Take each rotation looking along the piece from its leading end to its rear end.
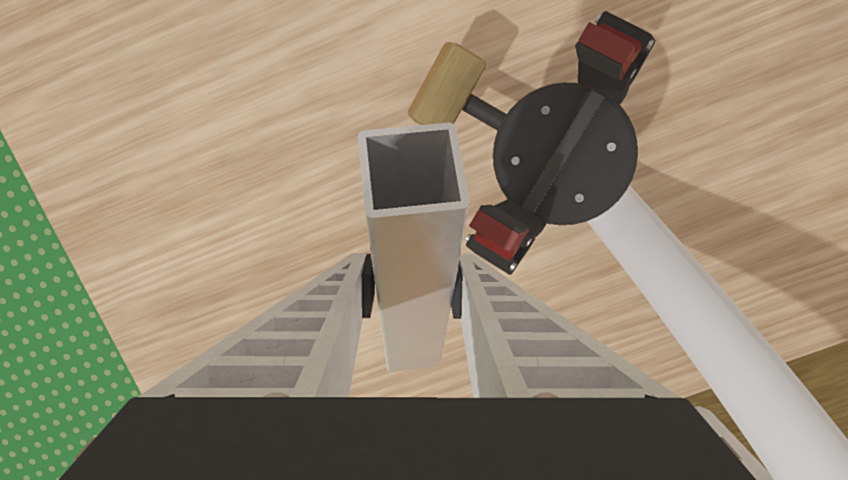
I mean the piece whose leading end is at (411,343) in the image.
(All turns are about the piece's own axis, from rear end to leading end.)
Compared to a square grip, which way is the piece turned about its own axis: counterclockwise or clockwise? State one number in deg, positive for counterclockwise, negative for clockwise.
-7
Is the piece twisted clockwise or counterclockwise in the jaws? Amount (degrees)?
Clockwise, 7°
